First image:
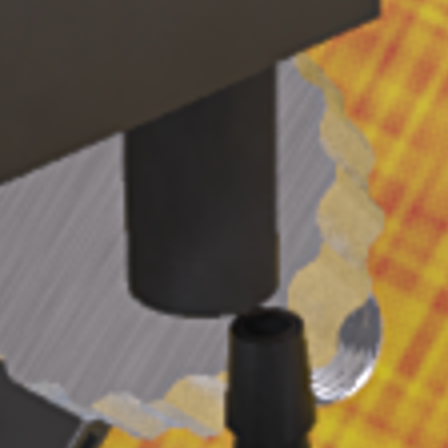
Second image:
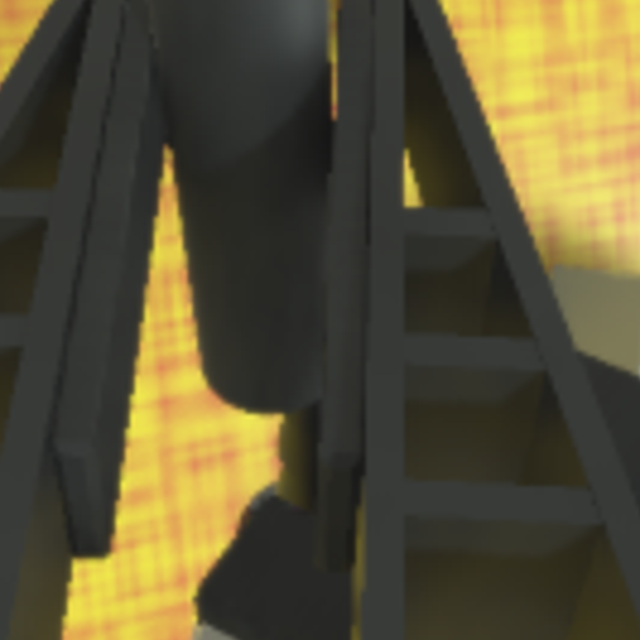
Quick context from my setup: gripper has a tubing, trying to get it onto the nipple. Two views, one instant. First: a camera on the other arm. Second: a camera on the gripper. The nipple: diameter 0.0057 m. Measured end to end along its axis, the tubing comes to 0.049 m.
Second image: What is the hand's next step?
Swing the tubing's back end 3° to the right and 4° toward the viewer, pivoting on its leading end. Move the tubing 3 mm to the right and 2 mm away from the viewer. Then push it straight on.
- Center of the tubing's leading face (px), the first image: (203, 289)
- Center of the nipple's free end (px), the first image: (266, 325)
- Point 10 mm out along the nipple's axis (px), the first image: (260, 165)
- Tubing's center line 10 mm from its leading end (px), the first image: (199, 121)
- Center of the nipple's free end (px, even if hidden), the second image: (320, 344)
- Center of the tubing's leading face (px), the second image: (271, 359)
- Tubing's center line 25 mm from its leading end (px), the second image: (244, 60)
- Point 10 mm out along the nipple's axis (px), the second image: (324, 249)
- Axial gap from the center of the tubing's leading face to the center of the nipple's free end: 2 mm
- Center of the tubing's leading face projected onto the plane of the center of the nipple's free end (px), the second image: (271, 374)
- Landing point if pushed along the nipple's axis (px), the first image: (205, 315)

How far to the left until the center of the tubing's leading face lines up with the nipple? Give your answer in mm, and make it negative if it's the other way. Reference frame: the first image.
-4
